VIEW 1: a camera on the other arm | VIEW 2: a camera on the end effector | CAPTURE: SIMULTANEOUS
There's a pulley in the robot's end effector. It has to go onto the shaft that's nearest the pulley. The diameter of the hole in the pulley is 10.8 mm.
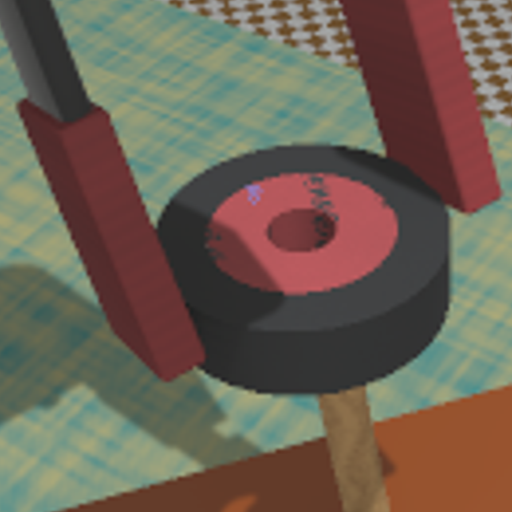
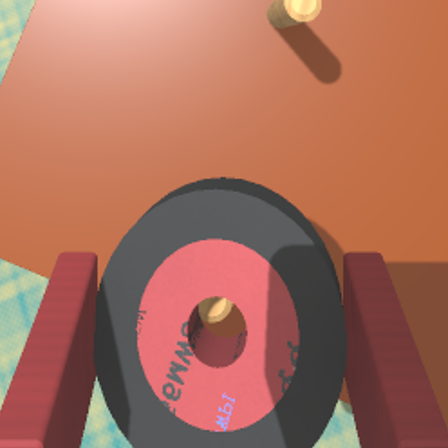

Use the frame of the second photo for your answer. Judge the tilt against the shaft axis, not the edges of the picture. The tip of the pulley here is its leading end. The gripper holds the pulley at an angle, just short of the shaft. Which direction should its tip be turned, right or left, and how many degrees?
Left, 6.8 degrees
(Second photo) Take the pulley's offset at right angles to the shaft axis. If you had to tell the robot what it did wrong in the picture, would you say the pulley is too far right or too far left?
I'd say it's too far right.
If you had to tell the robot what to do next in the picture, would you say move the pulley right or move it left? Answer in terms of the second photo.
I'd say move it left.
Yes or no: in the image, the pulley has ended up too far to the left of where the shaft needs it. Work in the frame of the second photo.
No
